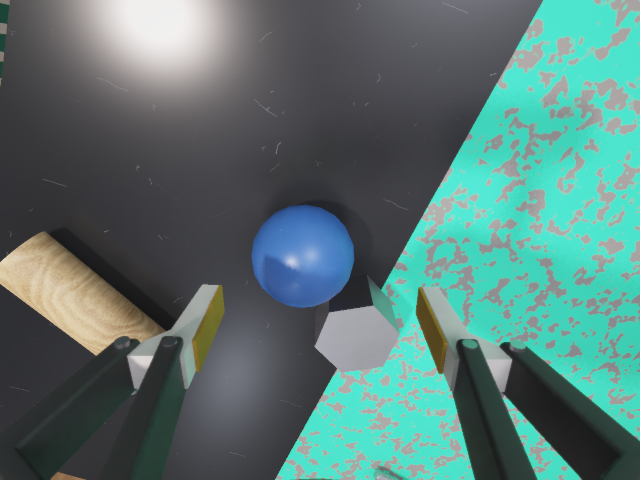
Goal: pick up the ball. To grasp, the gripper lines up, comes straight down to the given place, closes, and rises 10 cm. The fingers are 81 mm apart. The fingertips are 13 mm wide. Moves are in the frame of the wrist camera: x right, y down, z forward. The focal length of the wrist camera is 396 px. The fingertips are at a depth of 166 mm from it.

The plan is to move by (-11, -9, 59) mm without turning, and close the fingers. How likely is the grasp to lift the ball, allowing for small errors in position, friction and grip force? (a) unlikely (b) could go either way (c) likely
b

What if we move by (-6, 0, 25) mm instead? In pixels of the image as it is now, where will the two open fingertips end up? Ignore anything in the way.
(223, 290) and (391, 292)

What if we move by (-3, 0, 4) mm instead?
(219, 297) and (408, 299)
